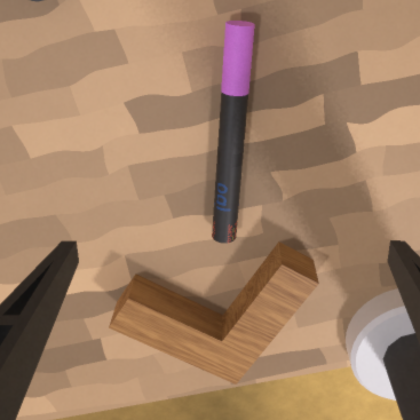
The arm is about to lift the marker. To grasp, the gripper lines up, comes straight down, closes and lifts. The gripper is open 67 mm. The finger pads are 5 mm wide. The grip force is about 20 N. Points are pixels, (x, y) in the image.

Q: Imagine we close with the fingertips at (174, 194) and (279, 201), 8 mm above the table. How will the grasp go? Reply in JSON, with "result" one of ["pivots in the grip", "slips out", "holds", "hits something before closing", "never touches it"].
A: {"result": "holds"}
